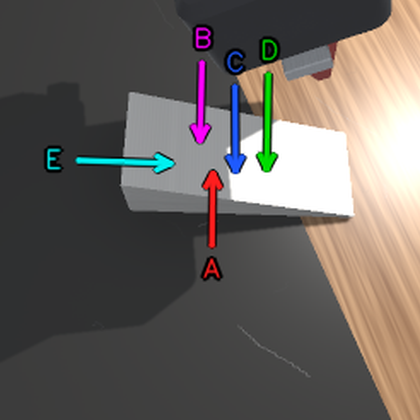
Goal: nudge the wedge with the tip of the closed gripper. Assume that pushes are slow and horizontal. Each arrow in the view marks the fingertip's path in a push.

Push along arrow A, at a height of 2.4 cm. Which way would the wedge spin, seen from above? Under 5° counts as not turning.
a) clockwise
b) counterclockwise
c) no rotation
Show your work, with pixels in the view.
The push goes from (212, 245) to (212, 173).
In the view, it goes mostly up.
The center of mass is at (211, 161). Projected to the push's height, it's at (212, 153).
The push's line passes through the center of mass.
Pushing up, through the center of mass, slides it with almost no turn.
Answer: c
